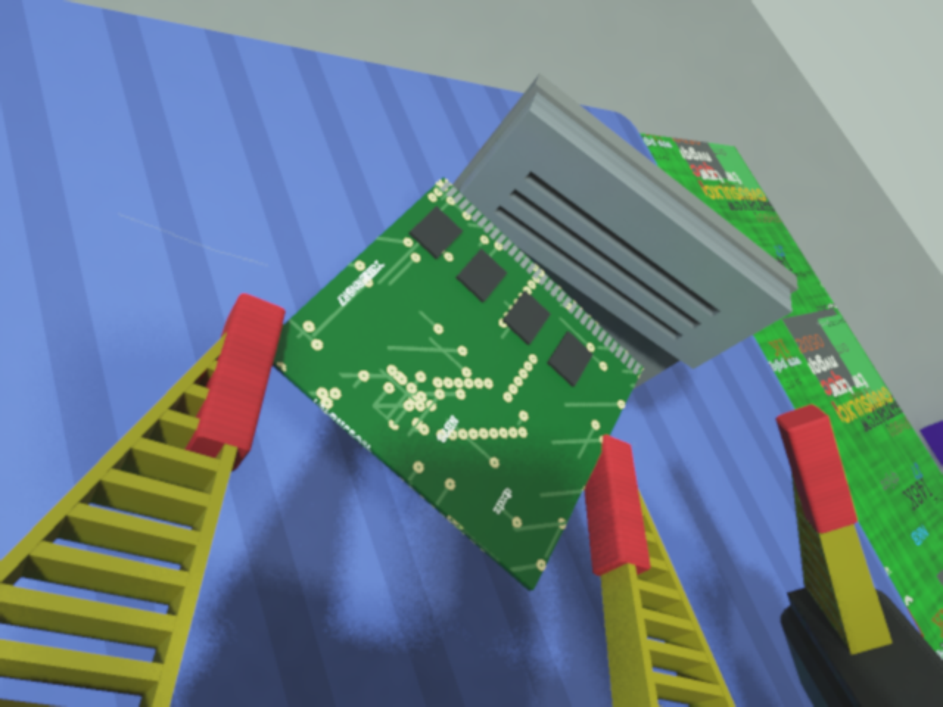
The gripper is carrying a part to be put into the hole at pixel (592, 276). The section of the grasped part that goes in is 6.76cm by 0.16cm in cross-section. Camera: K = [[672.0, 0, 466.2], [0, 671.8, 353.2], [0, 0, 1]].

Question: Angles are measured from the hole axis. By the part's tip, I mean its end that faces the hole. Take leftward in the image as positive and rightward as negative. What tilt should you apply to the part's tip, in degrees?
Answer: 14°
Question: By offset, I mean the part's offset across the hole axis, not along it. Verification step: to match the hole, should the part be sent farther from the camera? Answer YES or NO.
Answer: YES
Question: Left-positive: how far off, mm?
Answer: 12 mm
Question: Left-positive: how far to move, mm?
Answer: -12 mm
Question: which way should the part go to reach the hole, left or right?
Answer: right
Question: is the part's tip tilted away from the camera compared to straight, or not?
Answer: yes
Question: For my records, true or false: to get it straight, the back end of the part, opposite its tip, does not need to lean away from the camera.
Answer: False
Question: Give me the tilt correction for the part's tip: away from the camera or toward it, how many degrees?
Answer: Toward the camera, 2°
